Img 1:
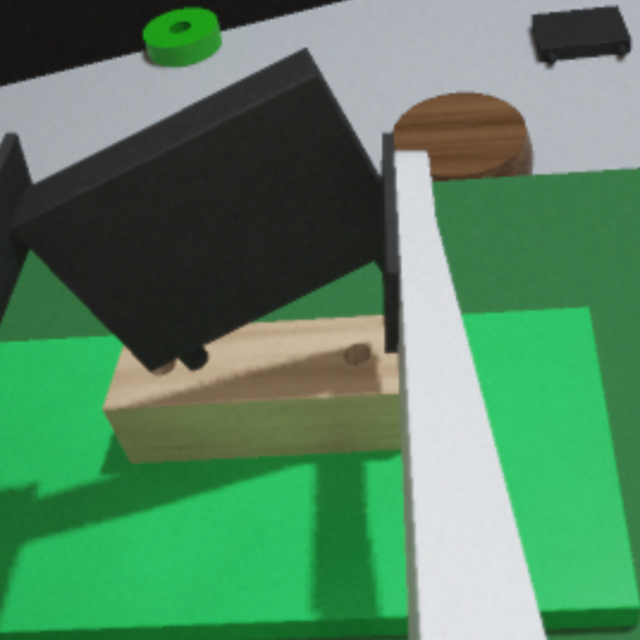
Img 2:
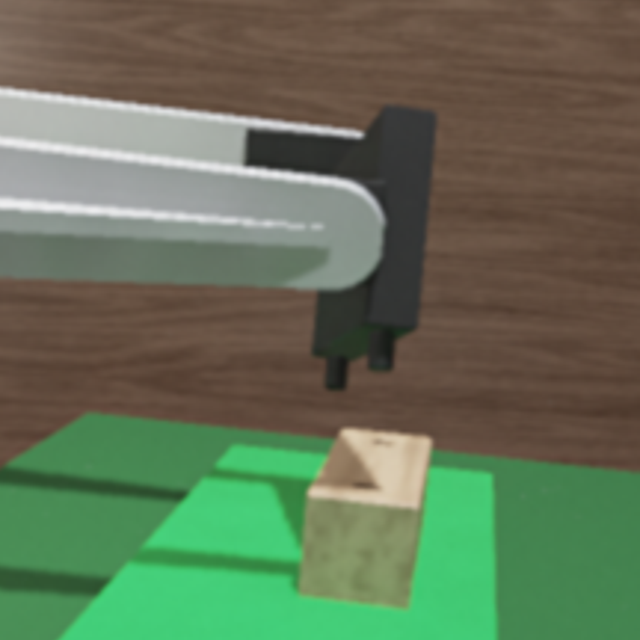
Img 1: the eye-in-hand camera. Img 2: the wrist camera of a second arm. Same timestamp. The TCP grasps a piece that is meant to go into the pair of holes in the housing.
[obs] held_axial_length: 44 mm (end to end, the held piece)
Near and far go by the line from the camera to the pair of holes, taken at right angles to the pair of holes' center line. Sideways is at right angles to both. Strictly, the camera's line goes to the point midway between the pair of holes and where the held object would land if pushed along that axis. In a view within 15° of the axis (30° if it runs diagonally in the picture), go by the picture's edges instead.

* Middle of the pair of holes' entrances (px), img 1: [259, 358]
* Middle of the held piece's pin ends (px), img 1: [296, 314]
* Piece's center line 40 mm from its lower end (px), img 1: [175, 153]
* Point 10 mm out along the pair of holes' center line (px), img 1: [247, 325]
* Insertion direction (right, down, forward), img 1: [0.09, 0.77, 0.64]
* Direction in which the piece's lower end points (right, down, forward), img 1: [0.37, 0.71, 0.61]
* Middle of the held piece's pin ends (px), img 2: [355, 381]
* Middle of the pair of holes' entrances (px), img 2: [376, 462]
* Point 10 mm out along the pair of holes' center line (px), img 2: [380, 411]
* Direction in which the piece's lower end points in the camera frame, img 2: [-0.10, 0.99, -0.12]
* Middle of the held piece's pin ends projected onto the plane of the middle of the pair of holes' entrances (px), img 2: [347, 472]
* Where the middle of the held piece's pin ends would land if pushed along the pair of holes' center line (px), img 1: [313, 374]
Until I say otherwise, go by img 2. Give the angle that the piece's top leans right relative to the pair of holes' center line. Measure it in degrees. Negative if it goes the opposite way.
0
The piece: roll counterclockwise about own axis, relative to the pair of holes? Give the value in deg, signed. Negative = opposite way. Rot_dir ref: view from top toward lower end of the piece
16
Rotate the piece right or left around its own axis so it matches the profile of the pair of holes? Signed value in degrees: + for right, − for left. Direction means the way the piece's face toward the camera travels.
-16
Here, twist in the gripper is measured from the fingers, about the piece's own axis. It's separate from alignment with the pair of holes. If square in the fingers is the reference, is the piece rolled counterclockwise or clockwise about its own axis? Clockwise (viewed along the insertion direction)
Counterclockwise
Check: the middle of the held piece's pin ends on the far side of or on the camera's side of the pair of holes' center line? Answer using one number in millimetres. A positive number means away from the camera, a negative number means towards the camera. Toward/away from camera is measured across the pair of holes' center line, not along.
-11
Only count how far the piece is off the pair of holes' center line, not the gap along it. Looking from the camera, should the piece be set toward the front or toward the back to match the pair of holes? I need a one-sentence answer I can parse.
It should be set toward the back.
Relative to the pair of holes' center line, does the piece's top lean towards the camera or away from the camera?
Away
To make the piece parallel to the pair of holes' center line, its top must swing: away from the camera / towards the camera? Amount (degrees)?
Towards, 16°
